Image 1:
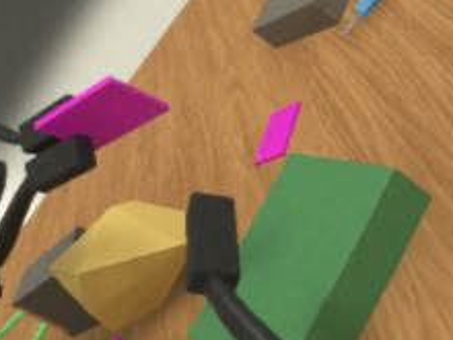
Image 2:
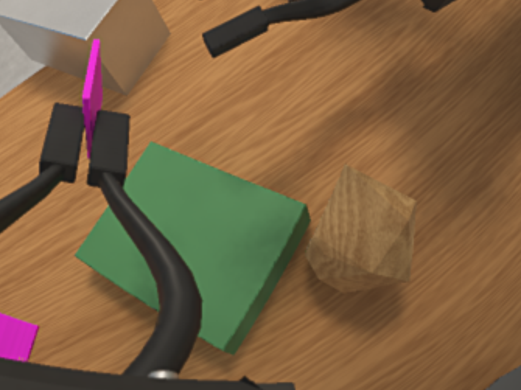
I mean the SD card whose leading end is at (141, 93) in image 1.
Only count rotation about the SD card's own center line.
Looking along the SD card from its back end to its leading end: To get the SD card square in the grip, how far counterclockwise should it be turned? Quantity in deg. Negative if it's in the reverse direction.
-10
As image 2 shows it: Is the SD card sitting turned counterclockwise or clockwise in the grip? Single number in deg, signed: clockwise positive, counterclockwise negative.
-10
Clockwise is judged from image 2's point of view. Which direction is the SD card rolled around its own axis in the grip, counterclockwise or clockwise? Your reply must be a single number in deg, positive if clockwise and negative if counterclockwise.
-10
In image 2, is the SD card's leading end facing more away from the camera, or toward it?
away
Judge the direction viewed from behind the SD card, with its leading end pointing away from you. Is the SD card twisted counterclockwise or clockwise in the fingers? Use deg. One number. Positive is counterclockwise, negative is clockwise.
10
